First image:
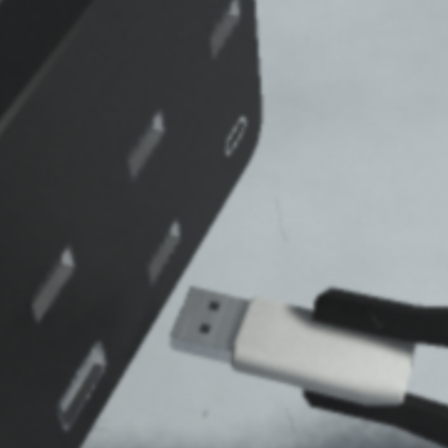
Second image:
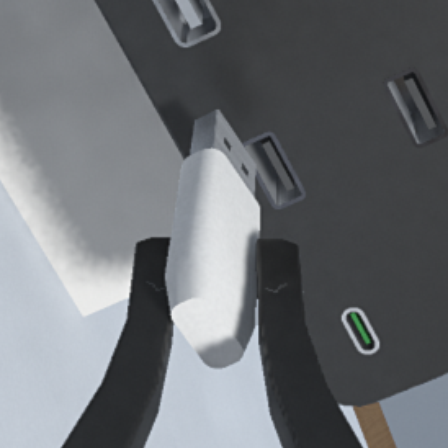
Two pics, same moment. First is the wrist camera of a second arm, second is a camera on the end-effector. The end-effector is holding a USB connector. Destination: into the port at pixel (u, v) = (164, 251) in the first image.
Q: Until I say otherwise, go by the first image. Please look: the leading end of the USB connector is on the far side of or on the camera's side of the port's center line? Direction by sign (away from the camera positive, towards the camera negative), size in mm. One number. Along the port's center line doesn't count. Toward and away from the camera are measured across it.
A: -5.3

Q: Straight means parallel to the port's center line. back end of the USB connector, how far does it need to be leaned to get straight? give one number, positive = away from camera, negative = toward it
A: -6°

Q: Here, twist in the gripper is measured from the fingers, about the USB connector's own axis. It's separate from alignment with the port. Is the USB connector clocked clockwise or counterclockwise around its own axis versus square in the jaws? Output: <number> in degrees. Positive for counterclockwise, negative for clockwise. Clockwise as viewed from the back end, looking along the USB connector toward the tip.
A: 32

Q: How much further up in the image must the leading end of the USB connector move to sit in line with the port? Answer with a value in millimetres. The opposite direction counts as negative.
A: 11.0

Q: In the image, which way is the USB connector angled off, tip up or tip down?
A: Tip down
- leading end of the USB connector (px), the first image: (180, 317)
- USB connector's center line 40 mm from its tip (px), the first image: (392, 369)
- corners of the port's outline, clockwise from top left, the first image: (176, 220), (179, 238), (152, 283), (148, 265)
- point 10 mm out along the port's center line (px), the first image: (212, 264)
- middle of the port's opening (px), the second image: (273, 170)
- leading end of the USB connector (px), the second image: (225, 142)
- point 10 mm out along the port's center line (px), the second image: (273, 201)
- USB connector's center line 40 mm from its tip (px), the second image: (209, 317)
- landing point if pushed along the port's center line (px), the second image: (227, 118)
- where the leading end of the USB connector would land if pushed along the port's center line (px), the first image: (139, 305)
